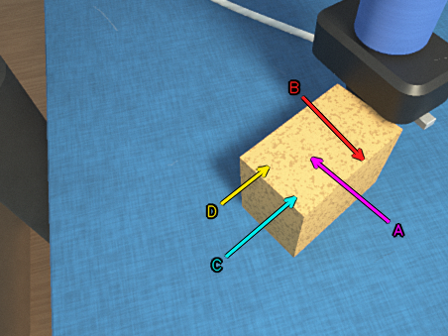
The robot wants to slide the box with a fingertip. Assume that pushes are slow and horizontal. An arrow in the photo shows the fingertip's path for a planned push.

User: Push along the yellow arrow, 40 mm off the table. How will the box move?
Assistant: It slides, and turns clockwise by about 10° (seen from above).
